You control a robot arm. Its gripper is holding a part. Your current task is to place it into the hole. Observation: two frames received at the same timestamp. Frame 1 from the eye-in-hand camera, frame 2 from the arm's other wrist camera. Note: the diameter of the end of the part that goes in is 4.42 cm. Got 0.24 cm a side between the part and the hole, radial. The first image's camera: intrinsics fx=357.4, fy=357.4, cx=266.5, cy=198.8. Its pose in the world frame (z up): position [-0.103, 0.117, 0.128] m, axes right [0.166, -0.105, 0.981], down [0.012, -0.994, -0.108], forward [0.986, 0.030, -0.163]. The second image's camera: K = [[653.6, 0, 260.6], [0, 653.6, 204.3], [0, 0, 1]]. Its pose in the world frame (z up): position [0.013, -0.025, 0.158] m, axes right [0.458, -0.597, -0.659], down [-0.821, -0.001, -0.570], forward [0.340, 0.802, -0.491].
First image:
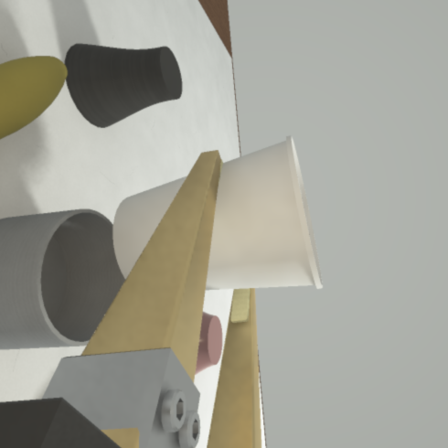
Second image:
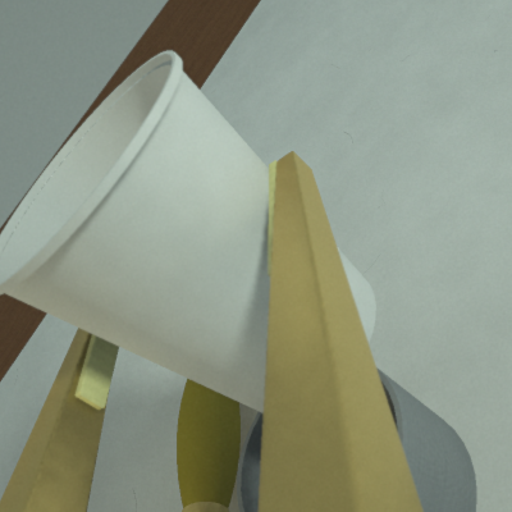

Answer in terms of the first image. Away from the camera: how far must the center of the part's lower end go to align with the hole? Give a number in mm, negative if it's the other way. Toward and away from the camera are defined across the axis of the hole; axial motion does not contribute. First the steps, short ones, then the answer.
The first image: tip at x=141, y=243, hole at x=90, y=274
The second image: tip at x=310, y=340, hole at x=313, y=450
Let g be the gap along the axis, d the offset away from the first image's camera, and s the offset downward in the first image
s ≈ -11.0 mm
In the first image it looks 20.9 mm out along the axis: 0.81 g + 0.59 d + 0.03 s = 20.9
In the second image it looks -23.5 mm across the axis (down is positive): -1.0 d + 0.01 s = -23.5
Solving: g = 9.2 mm, d = 23.4 mm
So: -23.4

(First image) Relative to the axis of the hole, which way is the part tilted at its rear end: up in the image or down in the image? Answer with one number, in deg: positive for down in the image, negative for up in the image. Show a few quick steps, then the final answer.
Tip at x=141, y=243
50 mm back along its center line: x=247, y=222
If it were straight, that would be at x=248, y=233
The difference has a component of 11.0 px up in the image
At about 2.3 px/mm, that's 11.0 / 2.3 = 4.8 mm
Its rear end leans asin(4.8 / 50) = 6° that way, so its tip points down in the image
So: -6

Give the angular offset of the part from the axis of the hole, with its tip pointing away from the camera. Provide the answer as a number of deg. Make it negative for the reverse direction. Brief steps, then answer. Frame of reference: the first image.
If it were straight, the part would be seen about 61° from end-on
It's seen about 62° from end-on
Its rear end leans 62 - 61 = 1° away from the camera, so its tip points toward the camera
So: -1
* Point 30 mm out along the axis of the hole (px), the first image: x=161, y=268
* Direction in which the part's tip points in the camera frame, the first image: [-0.97, 0.20, 0.13]
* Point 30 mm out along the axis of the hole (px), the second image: x=231, y=399
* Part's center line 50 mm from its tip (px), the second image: x=167, y=233
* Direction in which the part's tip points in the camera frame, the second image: [0.70, 0.59, 0.40]
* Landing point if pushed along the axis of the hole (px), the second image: x=330, y=356
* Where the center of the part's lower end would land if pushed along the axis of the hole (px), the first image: x=123, y=245
